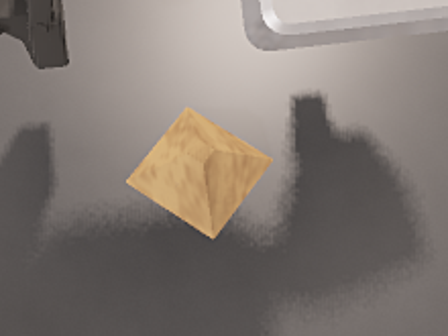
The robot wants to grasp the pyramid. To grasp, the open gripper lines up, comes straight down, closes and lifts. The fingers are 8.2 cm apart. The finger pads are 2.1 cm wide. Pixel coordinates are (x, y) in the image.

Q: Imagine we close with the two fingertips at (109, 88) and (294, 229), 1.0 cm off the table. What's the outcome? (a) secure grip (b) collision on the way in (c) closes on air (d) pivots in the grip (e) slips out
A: e
